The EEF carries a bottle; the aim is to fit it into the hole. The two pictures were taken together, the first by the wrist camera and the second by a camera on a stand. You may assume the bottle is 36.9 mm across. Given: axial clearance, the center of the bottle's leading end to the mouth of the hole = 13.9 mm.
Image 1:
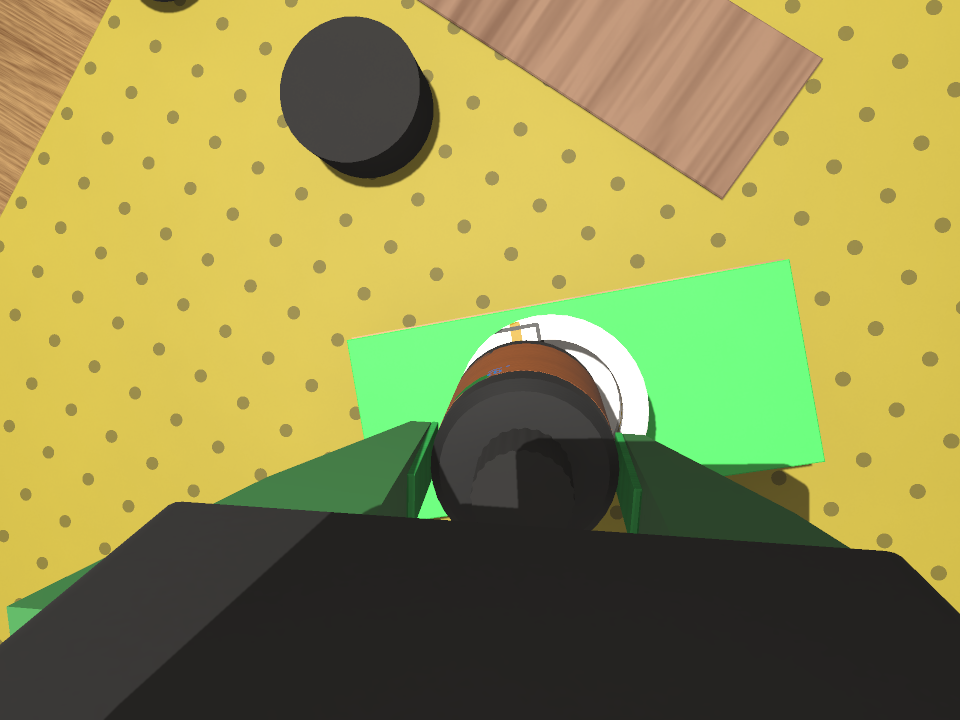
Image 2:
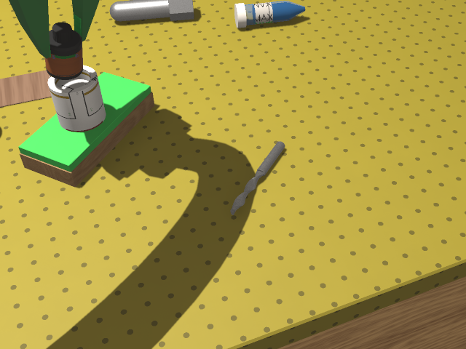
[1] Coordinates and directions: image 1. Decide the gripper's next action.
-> Tilt the bottle's rear end 3 degrees left and 11 degrees up in the image, pivoting on its leading end. Shift the bottle 5.6 mm right and 1.2 mm down in the image. Then push it straight in.
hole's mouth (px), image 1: (551, 410)
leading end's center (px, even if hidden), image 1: (526, 411)
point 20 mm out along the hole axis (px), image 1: (548, 418)
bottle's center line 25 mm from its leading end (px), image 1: (525, 445)
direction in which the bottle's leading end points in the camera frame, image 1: [0.08, -0.22, 0.97]
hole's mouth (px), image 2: (72, 78)
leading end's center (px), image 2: (64, 69)
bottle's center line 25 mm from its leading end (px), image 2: (63, 50)
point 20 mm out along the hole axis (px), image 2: (68, 62)
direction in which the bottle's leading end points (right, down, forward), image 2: [-0.16, 0.64, 0.75]
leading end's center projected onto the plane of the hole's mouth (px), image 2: (67, 80)
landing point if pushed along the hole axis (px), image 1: (530, 405)
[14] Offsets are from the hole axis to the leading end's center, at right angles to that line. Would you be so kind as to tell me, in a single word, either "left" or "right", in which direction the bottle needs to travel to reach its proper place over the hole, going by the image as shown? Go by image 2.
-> right
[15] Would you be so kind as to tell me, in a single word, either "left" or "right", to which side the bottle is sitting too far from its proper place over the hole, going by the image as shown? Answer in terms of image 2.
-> left
